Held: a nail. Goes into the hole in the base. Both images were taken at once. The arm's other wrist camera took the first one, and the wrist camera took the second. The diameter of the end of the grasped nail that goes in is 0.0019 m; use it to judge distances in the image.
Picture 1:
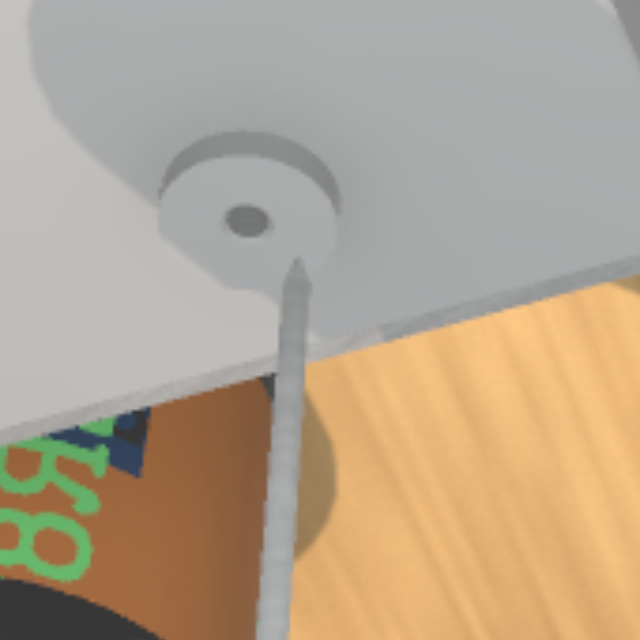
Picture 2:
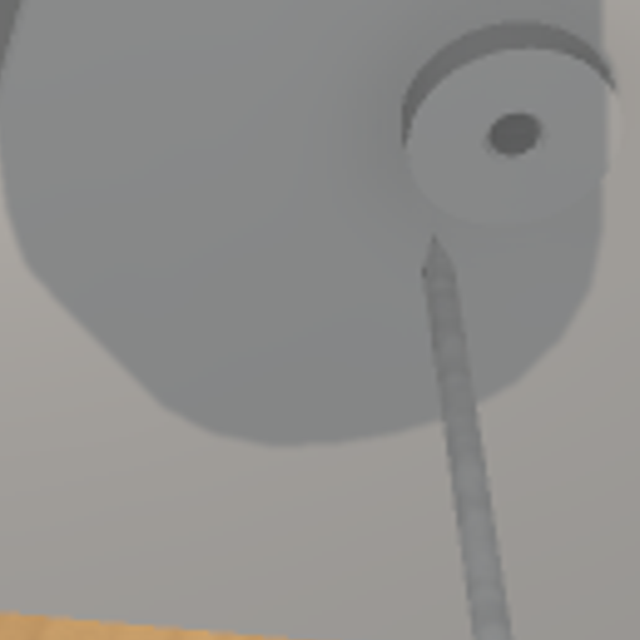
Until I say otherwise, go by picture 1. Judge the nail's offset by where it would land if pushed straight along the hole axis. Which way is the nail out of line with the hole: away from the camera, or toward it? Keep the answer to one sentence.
It is out of line toward the camera.
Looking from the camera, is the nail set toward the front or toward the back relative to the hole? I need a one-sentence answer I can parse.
It is set toward the front.
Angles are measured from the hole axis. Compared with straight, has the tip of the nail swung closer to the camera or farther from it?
farther
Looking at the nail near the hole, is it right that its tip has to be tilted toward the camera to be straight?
Yes
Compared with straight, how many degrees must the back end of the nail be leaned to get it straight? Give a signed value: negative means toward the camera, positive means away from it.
+2°
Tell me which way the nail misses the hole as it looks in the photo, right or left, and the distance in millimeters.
Right, 3.9 millimeters
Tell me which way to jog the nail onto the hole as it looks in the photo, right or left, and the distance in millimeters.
Left, 3.9 millimeters
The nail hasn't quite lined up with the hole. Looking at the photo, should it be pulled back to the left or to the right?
It should be pulled back to the left.
